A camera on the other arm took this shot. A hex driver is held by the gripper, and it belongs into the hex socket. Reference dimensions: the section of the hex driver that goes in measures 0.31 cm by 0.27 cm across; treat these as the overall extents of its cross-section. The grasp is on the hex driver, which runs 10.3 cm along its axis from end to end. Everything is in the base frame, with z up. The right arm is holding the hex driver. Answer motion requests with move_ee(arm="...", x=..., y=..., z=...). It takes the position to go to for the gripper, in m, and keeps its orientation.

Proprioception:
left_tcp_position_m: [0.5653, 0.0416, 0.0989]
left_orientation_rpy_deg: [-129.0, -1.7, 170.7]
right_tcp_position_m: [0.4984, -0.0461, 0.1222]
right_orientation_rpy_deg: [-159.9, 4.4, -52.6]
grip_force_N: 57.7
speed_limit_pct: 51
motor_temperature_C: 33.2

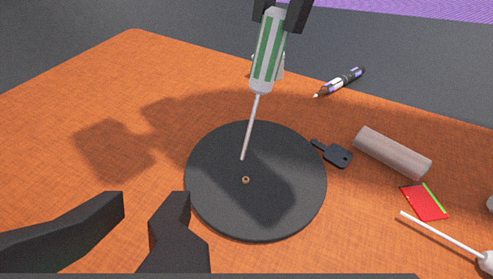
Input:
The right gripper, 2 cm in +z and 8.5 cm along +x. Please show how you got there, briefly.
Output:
Now at [0.4984, -0.0461, 0.1222]
Move by [0.0850, 0.0000, 0.0200]
x: 0.4984 + 0.0850 = 0.5834
y: -0.0461 + 0.0000 = -0.0461
z: 0.1222 + 0.0200 = 0.1422
Final answer: move_ee(arm="right", x=0.5834, y=-0.0461, z=0.1422)

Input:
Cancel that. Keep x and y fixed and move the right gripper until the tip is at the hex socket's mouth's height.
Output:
move_ee(arm="right", x=0.4984, y=-0.0461, z=0.0965)
